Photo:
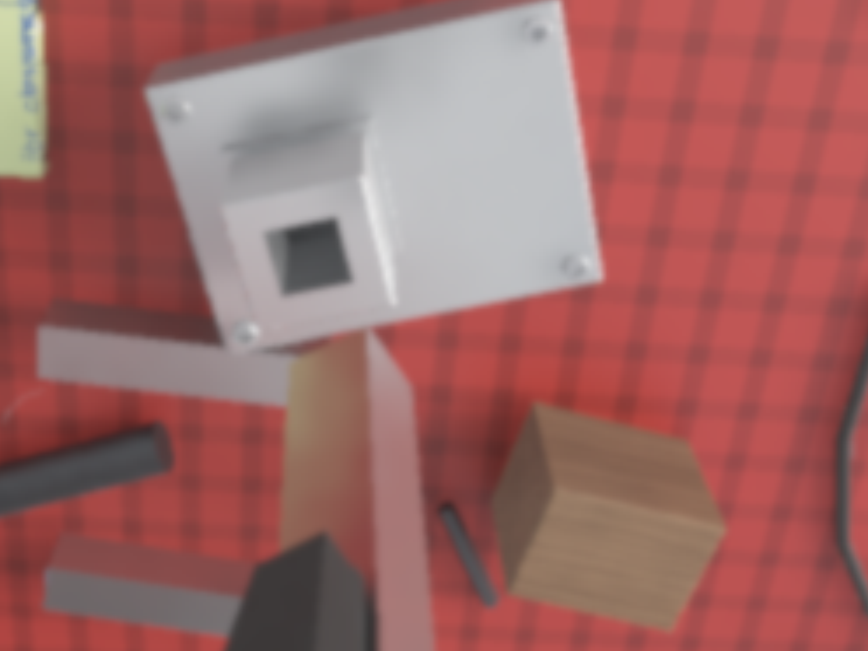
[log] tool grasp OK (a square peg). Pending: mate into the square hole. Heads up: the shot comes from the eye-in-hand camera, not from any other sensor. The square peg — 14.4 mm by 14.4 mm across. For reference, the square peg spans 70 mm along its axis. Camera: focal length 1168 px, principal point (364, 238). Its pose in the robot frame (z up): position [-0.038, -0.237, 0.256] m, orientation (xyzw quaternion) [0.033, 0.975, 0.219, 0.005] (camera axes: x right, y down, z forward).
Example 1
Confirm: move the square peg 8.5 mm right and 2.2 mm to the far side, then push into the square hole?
Not yet. That move goes the wrong way. Swing the square peg's tail end 6.5 degrees to the near side, pivoting on its tip. Turn it 17.4 degrees clockwise, as seen from its tail end. Move the square peg 8.5 mm left and 2.2 mm to the far side. Then guide it straight in.

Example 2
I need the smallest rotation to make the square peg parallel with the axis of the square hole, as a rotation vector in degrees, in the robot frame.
[7, 1, 0]

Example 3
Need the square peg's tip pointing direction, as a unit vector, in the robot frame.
[0.01, -0.12, -0.99]

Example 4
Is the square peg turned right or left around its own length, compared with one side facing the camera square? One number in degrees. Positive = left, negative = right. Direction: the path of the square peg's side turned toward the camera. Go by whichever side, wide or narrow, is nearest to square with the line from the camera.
29.5
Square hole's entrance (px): (308, 257)
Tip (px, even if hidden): (350, 373)
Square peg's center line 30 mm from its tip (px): (353, 507)
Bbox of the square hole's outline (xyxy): [262, 216, 354, 297]
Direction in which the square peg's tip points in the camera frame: [-0.02, -0.53, 0.85]
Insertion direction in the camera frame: [0.00, -0.43, 0.90]
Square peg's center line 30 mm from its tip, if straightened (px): (349, 488)
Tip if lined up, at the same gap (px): (297, 382)
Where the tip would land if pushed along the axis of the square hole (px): (352, 249)
